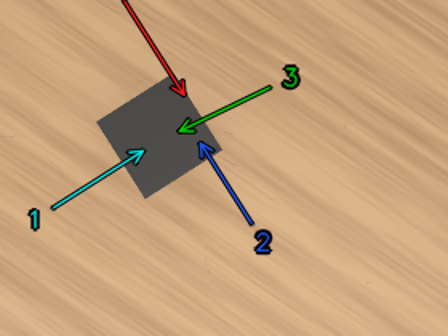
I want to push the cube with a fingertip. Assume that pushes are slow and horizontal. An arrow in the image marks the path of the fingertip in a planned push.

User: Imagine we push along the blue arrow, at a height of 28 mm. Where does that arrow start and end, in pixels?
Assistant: From (251, 223) to (200, 143)

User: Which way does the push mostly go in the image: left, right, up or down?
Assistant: up

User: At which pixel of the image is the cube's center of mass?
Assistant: (161, 138)

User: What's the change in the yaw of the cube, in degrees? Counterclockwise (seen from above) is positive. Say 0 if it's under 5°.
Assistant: 19
